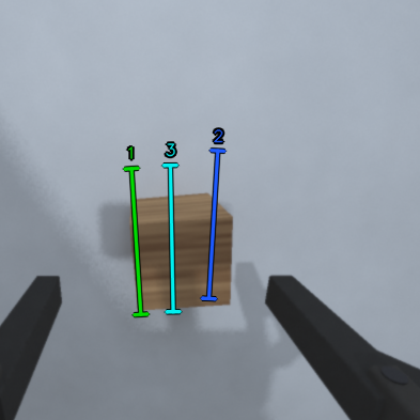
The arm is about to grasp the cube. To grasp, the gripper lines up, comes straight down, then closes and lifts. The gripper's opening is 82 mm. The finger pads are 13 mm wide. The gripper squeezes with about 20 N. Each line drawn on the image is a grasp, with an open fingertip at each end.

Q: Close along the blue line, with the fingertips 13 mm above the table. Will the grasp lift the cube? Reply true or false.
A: true
